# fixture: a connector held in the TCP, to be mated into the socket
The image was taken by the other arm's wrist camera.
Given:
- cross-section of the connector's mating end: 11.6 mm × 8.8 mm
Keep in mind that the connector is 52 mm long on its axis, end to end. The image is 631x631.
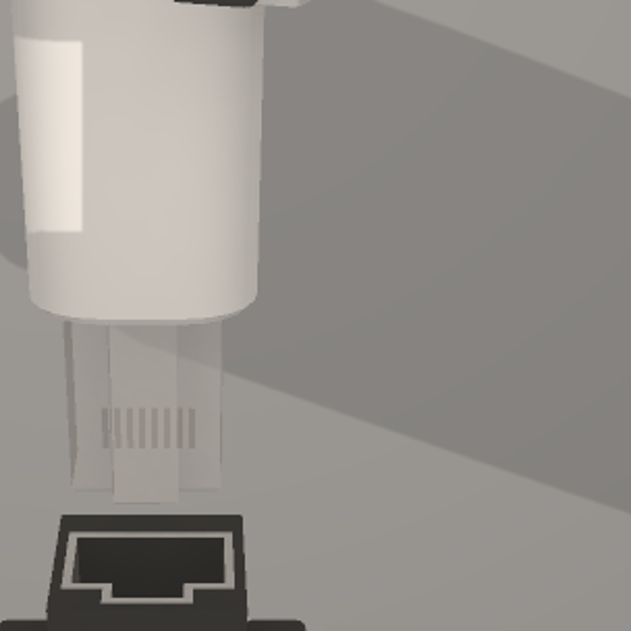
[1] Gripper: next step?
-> It's lined up and straight, so push it straight in.

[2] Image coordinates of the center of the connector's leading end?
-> (147, 472)

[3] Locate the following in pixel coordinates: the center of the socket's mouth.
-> (149, 559)

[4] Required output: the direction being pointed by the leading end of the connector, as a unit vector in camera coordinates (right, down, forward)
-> [0.00, 0.84, 0.54]

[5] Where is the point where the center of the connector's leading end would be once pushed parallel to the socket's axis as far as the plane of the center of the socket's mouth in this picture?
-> (149, 558)
